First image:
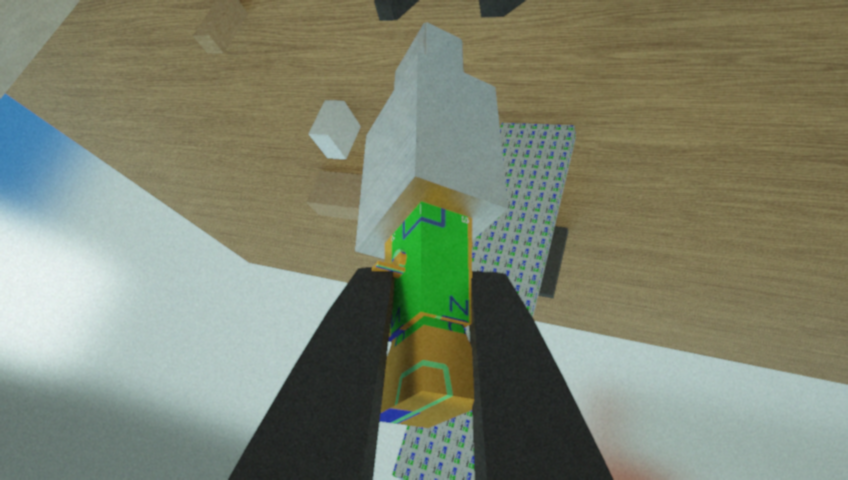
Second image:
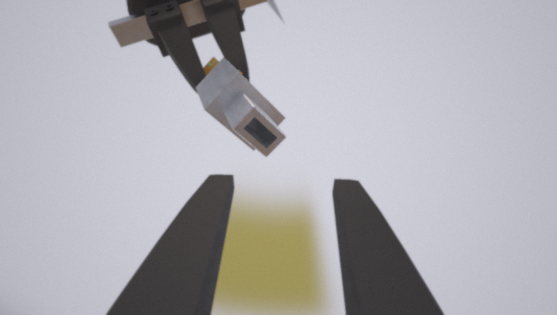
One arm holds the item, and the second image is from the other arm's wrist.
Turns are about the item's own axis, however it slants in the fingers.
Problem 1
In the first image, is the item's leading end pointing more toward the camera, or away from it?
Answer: away
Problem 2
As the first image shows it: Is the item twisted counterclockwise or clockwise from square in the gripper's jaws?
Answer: clockwise
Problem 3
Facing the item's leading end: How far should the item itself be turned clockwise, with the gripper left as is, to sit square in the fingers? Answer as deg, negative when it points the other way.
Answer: 27.8
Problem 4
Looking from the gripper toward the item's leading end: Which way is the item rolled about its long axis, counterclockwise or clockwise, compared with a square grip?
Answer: clockwise
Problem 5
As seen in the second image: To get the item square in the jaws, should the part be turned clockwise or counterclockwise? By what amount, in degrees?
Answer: clockwise, 27.8°
